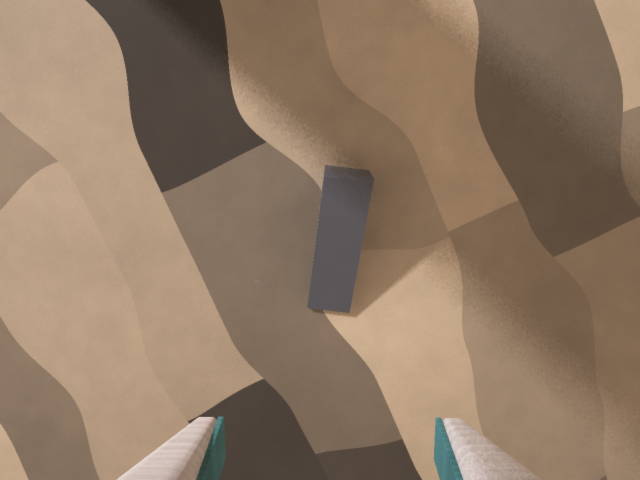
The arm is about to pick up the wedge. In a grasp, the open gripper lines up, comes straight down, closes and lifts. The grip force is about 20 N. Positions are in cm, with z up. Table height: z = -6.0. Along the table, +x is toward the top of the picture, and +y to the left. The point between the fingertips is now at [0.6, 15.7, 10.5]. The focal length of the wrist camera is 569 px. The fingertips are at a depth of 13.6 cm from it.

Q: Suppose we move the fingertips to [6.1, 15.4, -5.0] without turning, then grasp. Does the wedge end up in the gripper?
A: No

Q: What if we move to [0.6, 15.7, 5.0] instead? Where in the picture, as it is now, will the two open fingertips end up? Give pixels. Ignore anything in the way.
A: [254, 342] and [404, 343]

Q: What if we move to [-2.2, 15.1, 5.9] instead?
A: [269, 430] and [421, 430]

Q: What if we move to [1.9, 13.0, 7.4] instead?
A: [336, 334] and [511, 335]

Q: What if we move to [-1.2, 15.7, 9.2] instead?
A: [236, 467] and [422, 468]
